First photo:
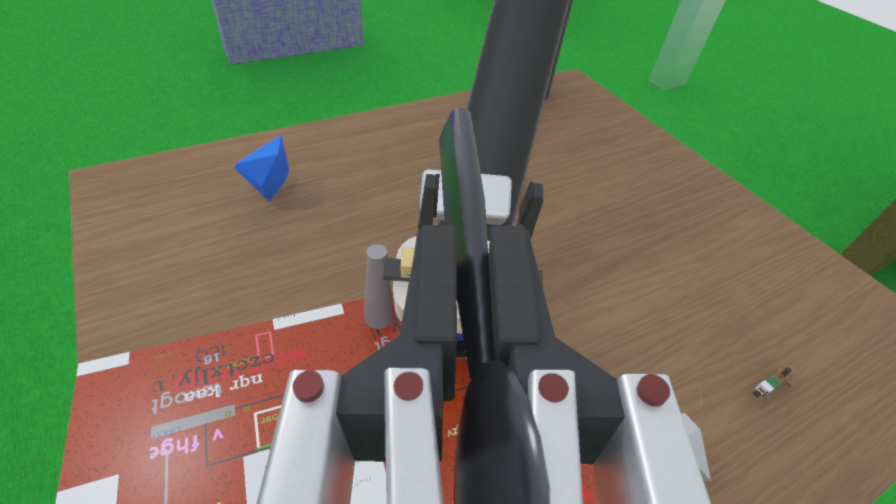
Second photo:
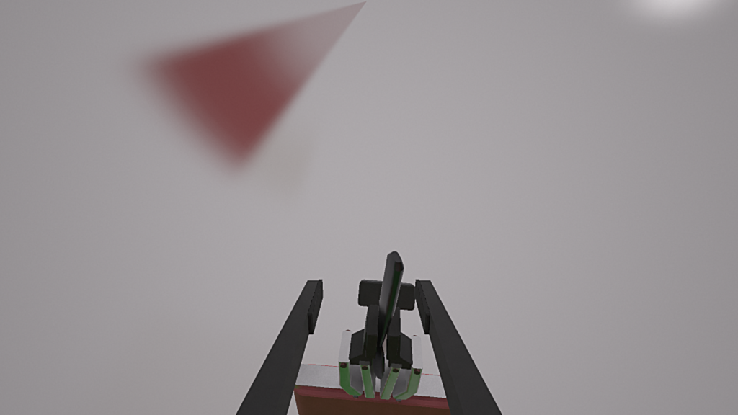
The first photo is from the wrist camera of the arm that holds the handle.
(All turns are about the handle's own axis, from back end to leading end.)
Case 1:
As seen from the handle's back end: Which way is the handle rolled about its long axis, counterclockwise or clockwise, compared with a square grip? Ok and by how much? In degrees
22.6° clockwise

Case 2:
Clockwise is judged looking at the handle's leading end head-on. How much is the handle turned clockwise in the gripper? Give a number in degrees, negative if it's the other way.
-22.6

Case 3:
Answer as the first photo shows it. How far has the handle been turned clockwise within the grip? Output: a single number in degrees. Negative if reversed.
22.6
